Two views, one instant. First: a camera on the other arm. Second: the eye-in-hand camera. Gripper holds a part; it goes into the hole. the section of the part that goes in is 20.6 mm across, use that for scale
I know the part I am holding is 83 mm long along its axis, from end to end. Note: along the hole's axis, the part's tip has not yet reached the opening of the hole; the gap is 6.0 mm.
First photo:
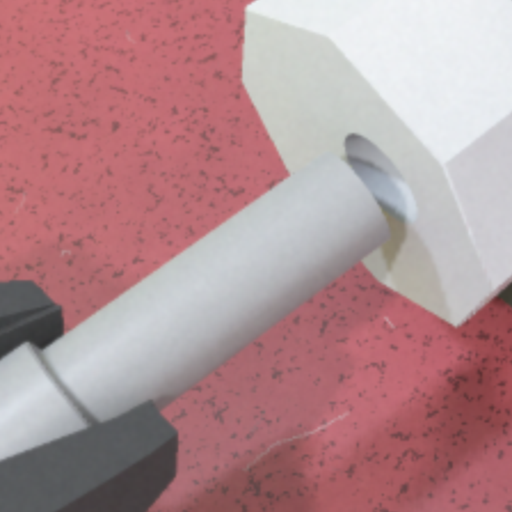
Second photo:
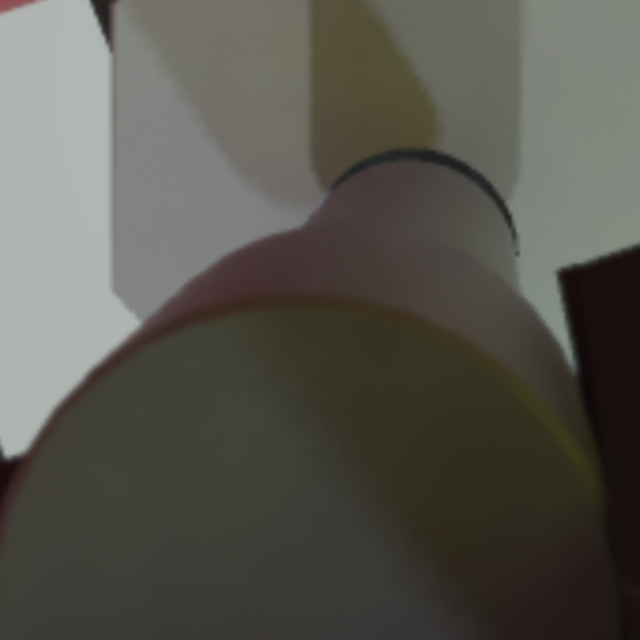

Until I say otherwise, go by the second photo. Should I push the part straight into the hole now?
Not yet. Swing the part's back end 2.1 degrees left and 4.8 degrees down in the image, pivoting on its leading end. Then push it straight in.
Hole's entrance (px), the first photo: [380, 179]
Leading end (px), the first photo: [356, 196]
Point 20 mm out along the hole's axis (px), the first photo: [300, 240]
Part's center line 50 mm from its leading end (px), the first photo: [134, 358]
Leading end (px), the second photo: [409, 267]
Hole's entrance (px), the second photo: [412, 252]
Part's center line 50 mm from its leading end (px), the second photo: [367, 404]
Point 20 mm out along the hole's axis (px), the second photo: [392, 308]
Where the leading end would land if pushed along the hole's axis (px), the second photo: [414, 252]
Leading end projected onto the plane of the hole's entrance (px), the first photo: [379, 178]
